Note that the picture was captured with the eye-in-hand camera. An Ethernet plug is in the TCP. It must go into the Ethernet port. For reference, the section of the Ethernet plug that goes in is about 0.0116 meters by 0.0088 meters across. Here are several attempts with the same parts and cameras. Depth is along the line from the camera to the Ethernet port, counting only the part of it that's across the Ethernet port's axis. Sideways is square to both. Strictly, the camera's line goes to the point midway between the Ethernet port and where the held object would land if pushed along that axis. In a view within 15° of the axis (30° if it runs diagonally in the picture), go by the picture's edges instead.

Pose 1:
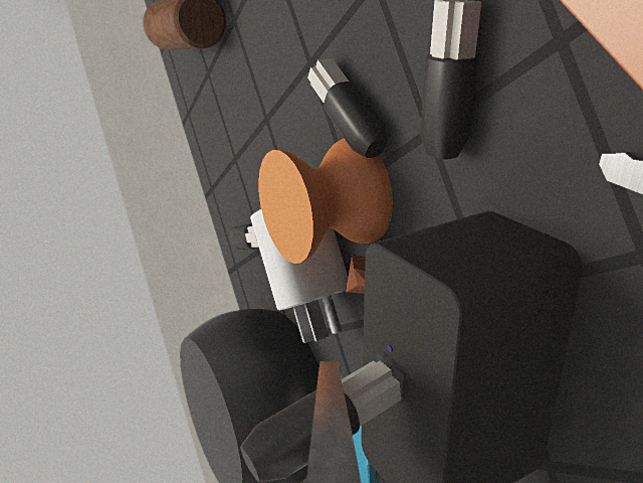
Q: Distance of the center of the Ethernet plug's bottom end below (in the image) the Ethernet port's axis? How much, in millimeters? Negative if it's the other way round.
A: 1.4
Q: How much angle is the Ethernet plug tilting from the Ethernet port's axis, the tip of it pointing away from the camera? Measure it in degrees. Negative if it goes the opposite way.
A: -6
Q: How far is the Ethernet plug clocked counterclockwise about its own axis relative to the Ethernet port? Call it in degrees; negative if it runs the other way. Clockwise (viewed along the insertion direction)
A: 0
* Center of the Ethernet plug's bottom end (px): (387, 379)
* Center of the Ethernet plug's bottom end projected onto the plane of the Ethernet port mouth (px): (394, 376)
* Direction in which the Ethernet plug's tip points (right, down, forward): [0.83, -0.38, 0.41]
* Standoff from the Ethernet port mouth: 2.2 mm

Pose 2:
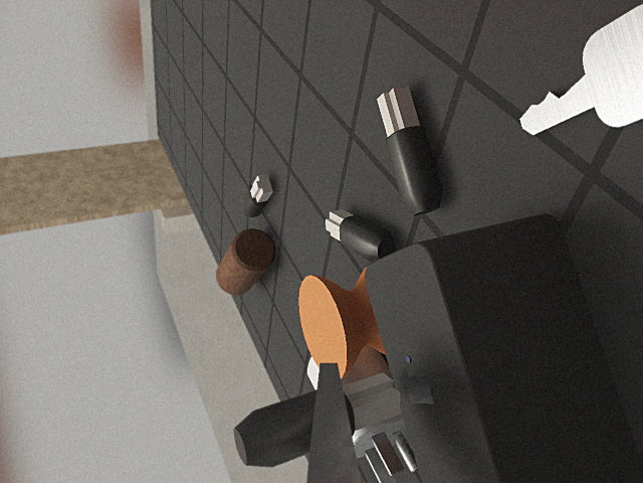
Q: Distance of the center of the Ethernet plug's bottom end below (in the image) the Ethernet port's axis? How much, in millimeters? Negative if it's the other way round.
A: -1.7
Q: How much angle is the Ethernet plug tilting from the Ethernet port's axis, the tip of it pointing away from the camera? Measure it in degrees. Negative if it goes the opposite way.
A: 0
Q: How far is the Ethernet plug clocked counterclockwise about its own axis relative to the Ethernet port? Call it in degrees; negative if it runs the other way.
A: -26
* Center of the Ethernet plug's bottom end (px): (389, 393)
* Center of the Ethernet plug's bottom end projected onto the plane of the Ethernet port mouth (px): (405, 387)
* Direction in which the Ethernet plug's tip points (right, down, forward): [0.89, -0.19, 0.41]
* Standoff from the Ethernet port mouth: 5.5 mm

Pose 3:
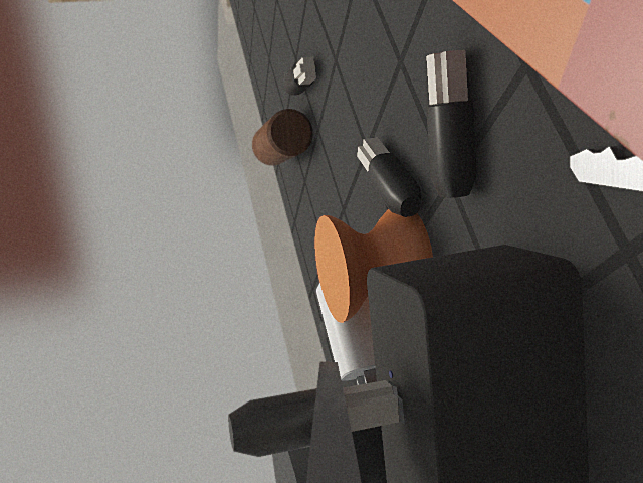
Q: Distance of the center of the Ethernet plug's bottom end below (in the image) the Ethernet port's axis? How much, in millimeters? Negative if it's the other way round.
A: -0.6
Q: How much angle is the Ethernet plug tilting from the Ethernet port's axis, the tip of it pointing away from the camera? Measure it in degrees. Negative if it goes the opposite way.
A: 2
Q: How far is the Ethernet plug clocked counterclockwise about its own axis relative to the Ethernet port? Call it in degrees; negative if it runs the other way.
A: 2
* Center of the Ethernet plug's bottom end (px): (390, 402)
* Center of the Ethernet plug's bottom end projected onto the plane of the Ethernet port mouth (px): (396, 400)
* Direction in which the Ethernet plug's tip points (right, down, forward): [0.96, -0.10, 0.28]
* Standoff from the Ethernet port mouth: 1.8 mm

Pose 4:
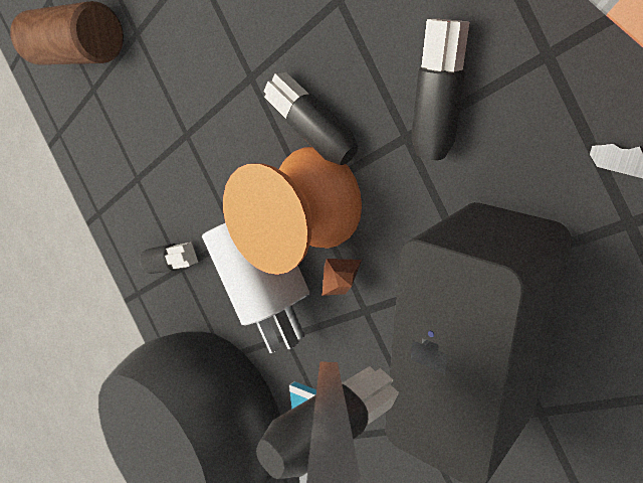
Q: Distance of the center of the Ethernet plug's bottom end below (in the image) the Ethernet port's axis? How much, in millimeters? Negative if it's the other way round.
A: -3.2
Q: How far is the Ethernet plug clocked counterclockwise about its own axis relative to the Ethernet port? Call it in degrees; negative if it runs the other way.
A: -17
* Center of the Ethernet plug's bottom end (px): (380, 386)
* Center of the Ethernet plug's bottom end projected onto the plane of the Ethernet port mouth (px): (416, 354)
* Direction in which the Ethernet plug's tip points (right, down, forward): [0.67, -0.21, 0.71]
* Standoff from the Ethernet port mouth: 20.9 mm

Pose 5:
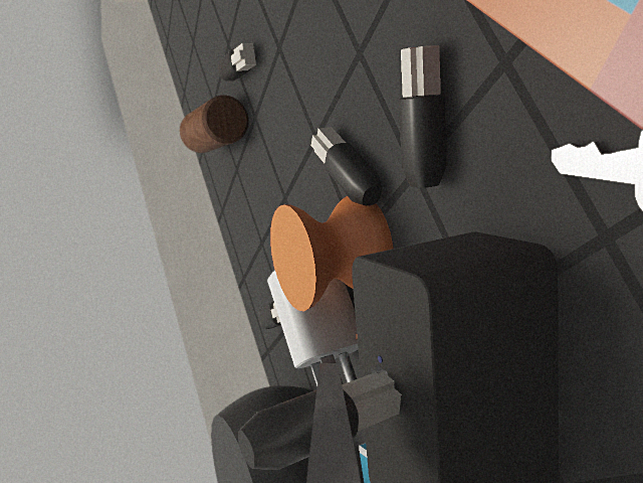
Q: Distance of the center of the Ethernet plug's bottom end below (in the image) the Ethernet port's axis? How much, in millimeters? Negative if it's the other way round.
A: 1.8
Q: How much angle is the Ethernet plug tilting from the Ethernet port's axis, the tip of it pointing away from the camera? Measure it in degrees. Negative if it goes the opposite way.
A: 4
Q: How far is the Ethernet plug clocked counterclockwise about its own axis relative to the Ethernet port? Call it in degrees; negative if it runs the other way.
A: -13
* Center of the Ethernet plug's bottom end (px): (388, 392)
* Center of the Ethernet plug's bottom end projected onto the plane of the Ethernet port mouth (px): (390, 391)
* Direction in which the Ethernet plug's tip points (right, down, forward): [0.85, -0.19, 0.50]
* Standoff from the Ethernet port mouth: 0.8 mm

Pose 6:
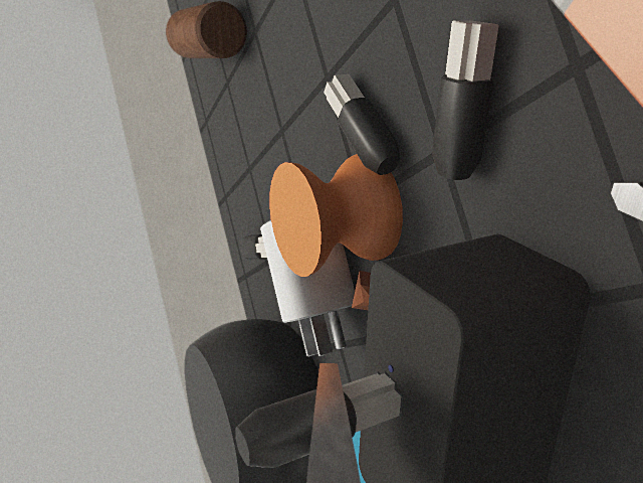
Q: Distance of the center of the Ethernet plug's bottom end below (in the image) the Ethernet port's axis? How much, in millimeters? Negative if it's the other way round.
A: 0.0
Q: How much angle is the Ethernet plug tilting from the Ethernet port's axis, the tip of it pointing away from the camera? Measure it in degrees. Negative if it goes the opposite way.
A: 0
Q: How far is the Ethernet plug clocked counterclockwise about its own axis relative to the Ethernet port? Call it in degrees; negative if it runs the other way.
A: 0
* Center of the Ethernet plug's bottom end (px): (388, 393)
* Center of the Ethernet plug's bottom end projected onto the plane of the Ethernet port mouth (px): (389, 393)
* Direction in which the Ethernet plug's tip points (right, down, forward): [0.88, -0.18, 0.45]
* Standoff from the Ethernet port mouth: 0.1 mm

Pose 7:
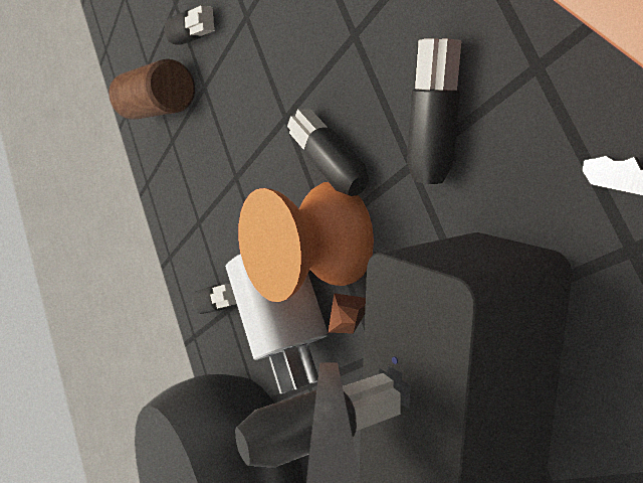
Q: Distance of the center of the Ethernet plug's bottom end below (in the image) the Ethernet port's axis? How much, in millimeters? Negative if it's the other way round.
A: 0.9
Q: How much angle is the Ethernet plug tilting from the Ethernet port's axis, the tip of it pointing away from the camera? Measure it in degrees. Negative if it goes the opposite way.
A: -10
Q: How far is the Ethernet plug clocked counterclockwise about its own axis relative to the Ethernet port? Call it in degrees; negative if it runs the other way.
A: 0
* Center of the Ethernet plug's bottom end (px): (388, 393)
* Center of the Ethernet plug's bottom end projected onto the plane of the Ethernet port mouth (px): (392, 392)
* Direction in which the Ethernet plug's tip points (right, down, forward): [0.88, -0.18, 0.45]
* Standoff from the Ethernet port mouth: 1.3 mm

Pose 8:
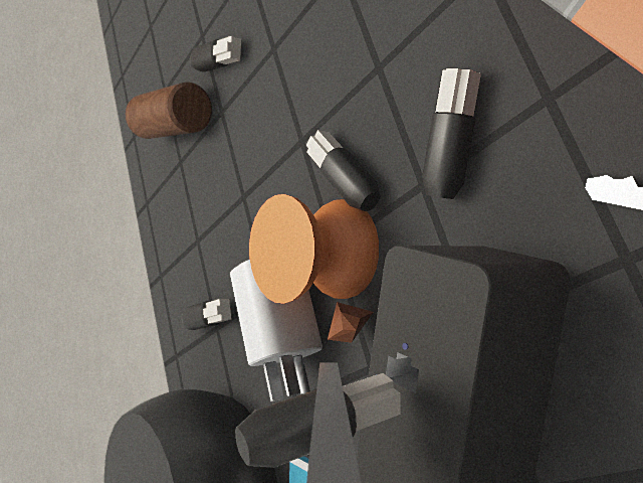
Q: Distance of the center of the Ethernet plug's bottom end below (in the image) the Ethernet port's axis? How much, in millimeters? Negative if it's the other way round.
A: 4.6
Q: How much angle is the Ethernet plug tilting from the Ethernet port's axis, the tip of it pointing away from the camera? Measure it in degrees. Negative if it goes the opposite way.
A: -16
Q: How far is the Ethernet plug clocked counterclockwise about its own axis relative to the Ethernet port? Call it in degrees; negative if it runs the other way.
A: -3
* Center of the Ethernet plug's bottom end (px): (388, 393)
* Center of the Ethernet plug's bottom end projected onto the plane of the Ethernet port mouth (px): (411, 388)
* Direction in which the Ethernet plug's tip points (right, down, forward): [0.88, -0.18, 0.45]
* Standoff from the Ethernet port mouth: 9.6 mm
